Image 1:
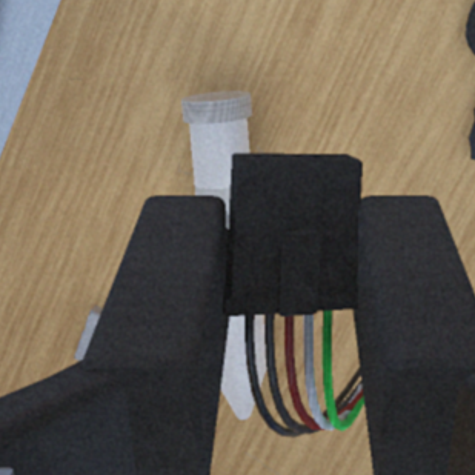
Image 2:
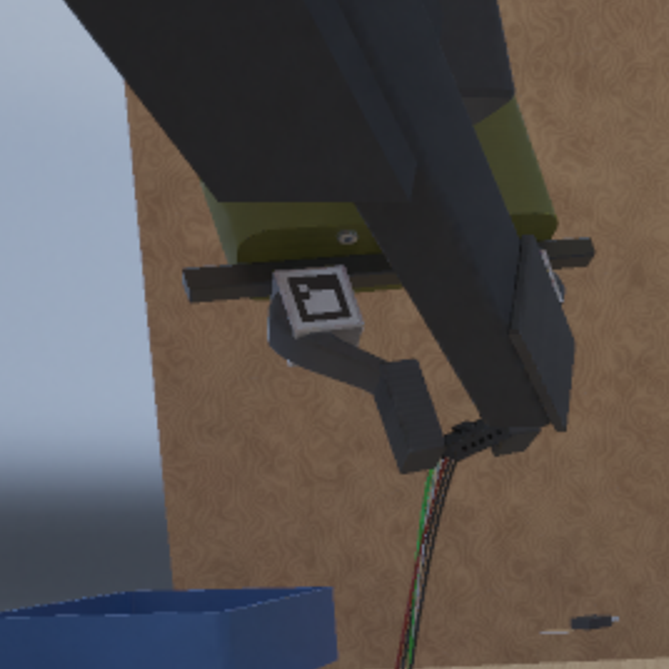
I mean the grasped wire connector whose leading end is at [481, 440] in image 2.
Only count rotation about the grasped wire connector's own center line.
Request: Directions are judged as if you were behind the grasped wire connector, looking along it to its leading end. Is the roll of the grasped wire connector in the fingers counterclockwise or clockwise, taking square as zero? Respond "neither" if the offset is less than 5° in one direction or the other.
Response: clockwise

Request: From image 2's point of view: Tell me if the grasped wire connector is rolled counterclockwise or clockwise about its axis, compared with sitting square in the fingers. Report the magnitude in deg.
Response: counterclockwise, 15°

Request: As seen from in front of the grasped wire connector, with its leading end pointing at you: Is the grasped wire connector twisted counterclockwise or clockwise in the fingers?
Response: counterclockwise

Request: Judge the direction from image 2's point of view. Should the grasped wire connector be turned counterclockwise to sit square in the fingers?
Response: no
